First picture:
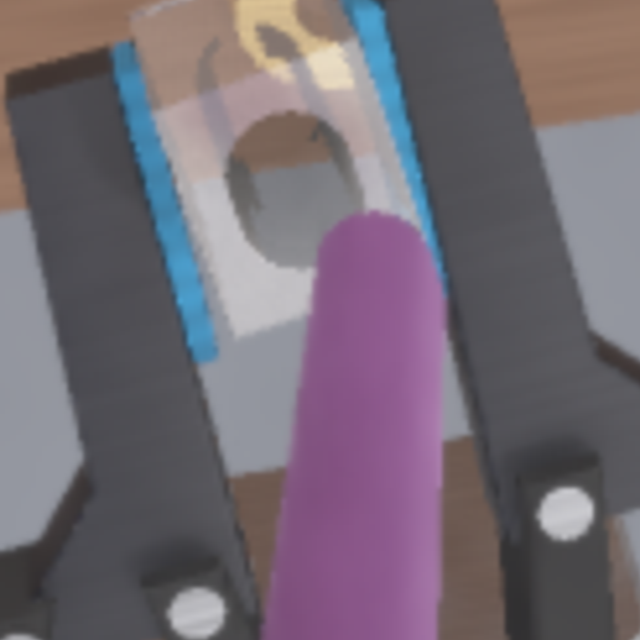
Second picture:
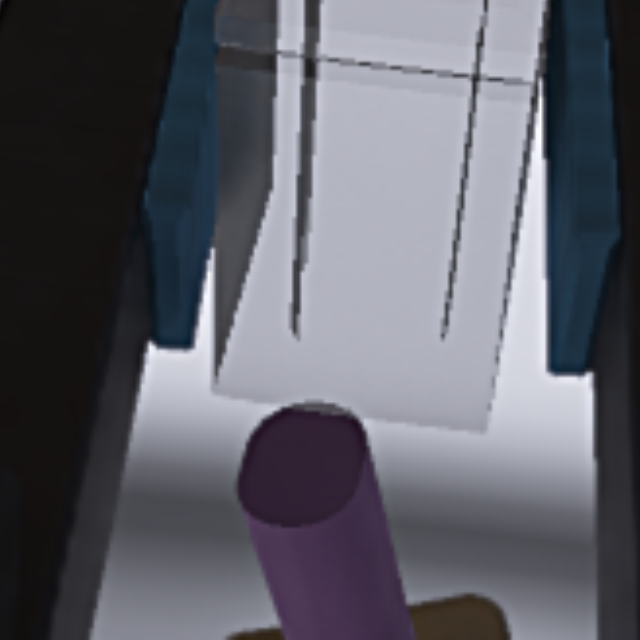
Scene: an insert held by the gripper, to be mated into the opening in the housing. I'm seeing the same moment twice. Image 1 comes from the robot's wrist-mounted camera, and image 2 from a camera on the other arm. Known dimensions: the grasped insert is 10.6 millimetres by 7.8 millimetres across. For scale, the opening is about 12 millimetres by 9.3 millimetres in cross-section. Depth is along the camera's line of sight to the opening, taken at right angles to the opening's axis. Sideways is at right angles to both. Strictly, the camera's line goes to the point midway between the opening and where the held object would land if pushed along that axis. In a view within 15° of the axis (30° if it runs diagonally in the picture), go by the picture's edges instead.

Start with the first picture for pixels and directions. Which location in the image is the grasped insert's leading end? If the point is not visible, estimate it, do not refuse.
x=380, y=283
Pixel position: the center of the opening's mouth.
x=295, y=190
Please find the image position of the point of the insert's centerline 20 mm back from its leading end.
x=369, y=420
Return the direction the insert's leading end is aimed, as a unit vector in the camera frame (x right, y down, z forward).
[0.10, -0.41, 0.90]
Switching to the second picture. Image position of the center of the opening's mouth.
x=372, y=302
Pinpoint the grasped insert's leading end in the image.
x=302, y=462
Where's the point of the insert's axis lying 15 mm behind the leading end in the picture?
x=337, y=589
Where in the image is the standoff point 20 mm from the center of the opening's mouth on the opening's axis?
x=354, y=493
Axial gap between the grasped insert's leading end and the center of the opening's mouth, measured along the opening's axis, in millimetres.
12.4 mm
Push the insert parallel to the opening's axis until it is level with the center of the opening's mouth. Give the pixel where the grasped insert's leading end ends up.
x=309, y=339
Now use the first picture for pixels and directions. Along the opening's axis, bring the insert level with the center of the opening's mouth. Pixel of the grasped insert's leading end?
x=352, y=221
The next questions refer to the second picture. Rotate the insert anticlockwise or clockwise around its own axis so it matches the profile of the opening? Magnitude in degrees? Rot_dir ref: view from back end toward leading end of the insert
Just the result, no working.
0.2 deg clockwise
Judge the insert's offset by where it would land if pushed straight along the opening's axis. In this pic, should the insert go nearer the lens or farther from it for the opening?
Farther
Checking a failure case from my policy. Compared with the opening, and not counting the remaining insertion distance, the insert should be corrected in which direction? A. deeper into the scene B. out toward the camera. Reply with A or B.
A
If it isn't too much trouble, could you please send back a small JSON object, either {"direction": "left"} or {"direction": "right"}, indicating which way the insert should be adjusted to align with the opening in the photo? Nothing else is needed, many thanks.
{"direction": "right"}
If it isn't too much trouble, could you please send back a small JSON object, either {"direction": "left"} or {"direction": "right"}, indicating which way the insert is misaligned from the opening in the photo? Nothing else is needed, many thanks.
{"direction": "left"}
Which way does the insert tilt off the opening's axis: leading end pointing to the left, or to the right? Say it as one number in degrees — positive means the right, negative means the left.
-11.3
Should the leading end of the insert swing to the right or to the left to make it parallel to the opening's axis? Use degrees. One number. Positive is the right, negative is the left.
11.3
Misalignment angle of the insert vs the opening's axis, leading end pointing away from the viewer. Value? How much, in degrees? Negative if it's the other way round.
0.7
